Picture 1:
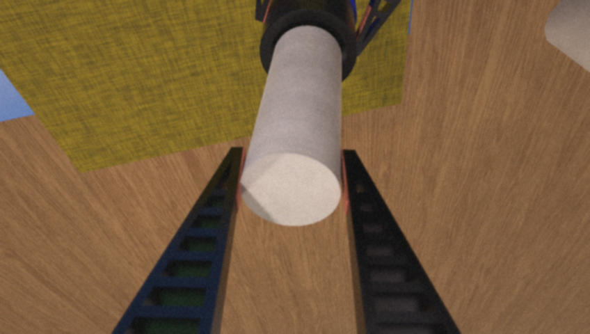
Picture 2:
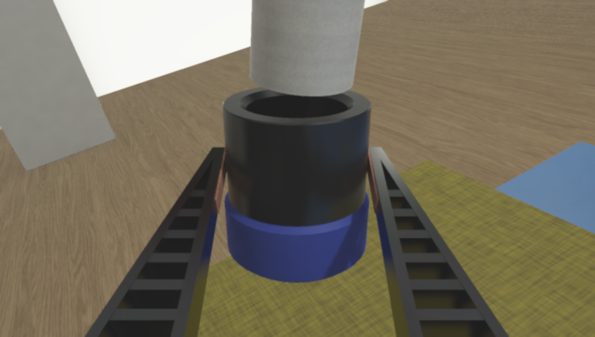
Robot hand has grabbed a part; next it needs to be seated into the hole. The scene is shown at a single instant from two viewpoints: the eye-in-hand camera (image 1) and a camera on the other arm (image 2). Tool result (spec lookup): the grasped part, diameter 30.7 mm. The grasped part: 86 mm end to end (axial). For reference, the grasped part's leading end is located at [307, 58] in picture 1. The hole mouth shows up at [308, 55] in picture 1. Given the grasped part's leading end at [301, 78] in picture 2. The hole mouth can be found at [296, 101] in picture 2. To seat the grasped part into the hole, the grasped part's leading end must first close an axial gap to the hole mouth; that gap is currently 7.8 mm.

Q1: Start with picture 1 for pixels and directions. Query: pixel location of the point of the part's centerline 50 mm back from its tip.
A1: [298, 123]
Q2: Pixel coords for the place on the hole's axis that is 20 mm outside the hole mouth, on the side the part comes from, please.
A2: [307, 81]
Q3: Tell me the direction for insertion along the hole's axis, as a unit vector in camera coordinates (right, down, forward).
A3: [0.04, -0.74, 0.67]
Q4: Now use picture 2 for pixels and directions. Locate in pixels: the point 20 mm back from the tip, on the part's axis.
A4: [307, 7]
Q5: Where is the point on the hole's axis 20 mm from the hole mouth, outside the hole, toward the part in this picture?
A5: [296, 34]
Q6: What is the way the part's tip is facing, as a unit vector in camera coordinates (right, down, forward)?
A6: [-0.08, 0.87, 0.48]
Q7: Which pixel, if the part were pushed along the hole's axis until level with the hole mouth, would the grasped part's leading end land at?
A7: [301, 103]
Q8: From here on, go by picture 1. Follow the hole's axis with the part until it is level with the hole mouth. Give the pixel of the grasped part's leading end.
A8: [307, 48]
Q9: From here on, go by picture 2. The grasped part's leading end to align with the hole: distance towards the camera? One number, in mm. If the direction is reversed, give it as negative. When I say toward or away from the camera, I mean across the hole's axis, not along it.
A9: -3.2
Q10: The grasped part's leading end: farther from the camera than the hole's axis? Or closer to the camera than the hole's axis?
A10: Closer
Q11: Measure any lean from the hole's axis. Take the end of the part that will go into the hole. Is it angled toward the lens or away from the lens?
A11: Away from the lens
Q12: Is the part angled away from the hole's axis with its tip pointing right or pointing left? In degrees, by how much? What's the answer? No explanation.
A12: Left, 5°
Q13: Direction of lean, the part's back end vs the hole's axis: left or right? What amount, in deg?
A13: Right, 5°
